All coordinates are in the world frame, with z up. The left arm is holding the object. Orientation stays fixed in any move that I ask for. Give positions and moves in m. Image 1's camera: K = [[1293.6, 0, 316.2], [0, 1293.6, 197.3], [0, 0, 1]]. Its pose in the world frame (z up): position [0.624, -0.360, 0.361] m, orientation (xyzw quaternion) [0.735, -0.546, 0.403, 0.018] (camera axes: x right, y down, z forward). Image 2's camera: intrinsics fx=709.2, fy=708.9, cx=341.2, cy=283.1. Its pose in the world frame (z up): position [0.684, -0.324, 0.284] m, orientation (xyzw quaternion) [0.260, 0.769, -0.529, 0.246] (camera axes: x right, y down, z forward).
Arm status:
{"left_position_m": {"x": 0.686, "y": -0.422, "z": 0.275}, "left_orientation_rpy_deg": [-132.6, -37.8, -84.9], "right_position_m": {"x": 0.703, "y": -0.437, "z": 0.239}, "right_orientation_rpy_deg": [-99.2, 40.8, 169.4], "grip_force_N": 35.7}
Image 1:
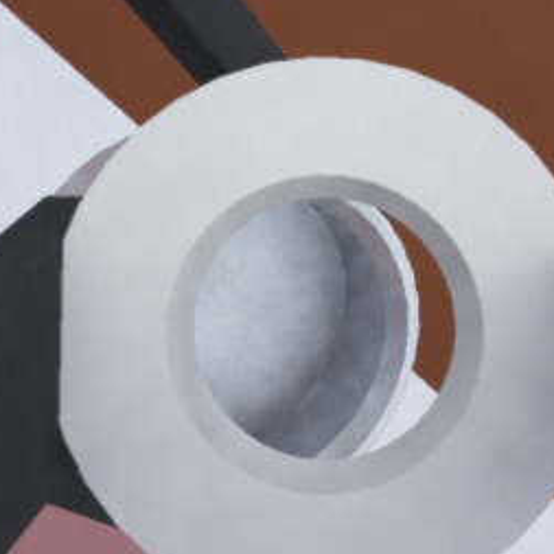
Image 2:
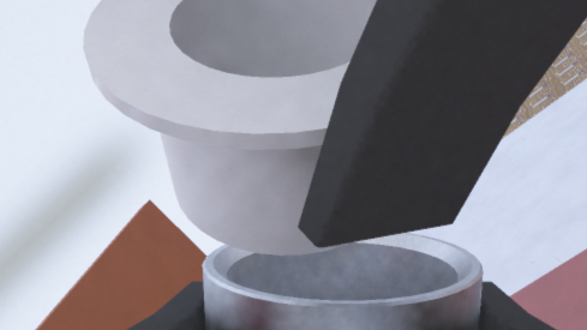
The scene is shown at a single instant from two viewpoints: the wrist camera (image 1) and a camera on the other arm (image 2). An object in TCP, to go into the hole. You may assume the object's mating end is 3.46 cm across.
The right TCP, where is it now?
{"x": 0.703, "y": -0.437, "z": 0.239}
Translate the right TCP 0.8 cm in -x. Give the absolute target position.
{"x": 0.695, "y": -0.437, "z": 0.239}
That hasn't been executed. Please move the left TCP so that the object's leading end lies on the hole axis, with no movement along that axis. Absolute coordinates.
{"x": 0.680, "y": -0.423, "z": 0.270}
